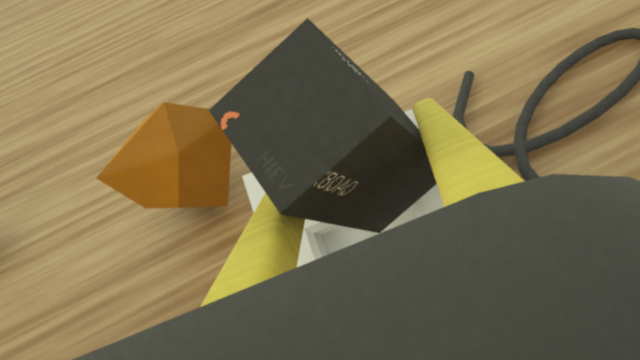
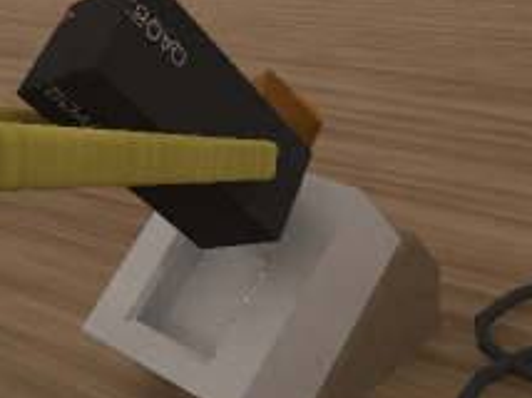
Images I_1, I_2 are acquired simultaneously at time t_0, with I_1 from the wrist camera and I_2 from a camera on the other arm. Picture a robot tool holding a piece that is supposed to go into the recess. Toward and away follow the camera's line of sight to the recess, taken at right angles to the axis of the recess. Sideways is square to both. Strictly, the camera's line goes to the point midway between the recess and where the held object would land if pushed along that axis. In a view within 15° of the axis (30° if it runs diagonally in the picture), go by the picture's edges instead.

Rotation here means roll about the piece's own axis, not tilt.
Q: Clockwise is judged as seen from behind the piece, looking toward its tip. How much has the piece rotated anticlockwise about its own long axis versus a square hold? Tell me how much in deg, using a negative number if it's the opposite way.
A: +17.1
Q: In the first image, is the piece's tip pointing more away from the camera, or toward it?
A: away
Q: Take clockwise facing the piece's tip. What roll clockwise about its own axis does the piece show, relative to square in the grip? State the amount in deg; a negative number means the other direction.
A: +17.1
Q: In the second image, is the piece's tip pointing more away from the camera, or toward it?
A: away
